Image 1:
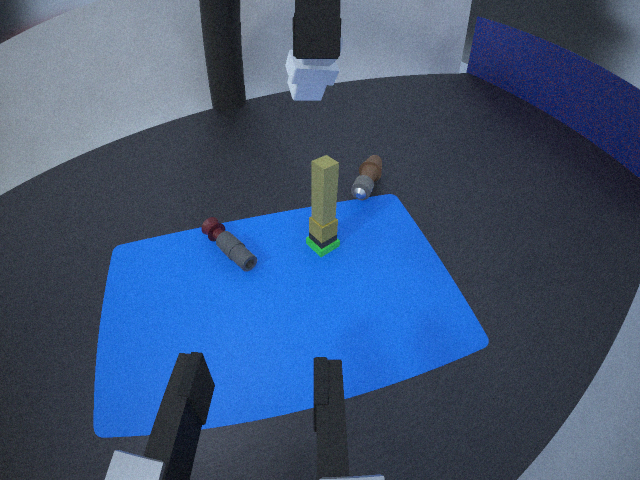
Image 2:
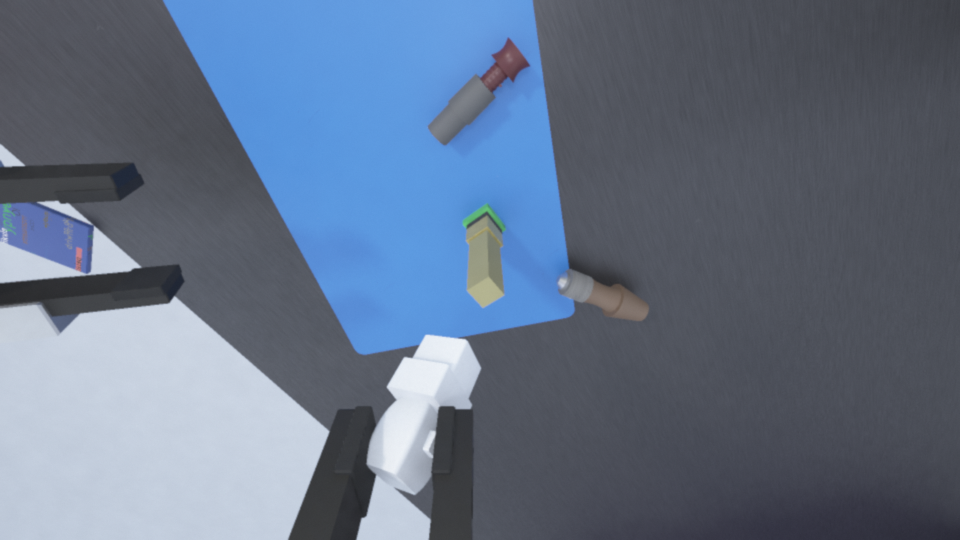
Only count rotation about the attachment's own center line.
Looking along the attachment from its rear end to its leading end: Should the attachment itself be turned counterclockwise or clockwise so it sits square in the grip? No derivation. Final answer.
clockwise
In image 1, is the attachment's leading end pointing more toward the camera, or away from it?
away
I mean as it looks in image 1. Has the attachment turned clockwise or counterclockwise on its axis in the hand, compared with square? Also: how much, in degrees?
counterclockwise, 18°
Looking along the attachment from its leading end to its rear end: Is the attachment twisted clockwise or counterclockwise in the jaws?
clockwise
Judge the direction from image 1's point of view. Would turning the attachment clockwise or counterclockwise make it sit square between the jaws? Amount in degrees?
clockwise, 18°
